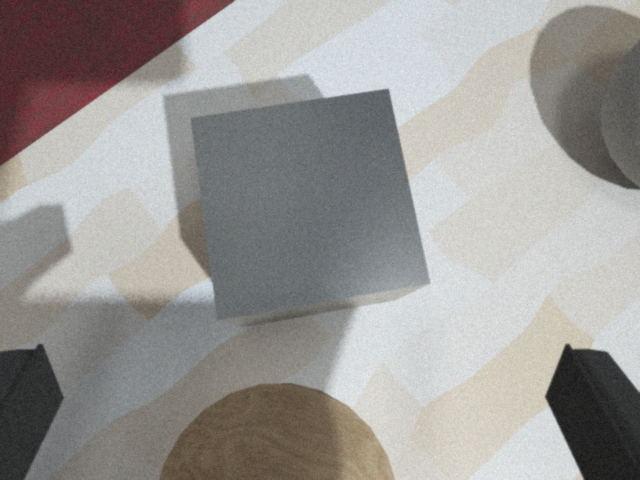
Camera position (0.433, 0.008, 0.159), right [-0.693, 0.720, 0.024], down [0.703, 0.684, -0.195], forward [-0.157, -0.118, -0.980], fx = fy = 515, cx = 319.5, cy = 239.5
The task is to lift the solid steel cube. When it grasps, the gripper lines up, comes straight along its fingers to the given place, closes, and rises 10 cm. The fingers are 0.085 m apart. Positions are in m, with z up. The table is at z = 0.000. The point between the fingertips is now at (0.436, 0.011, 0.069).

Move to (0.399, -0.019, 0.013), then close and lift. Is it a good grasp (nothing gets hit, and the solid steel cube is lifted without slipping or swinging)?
Yes
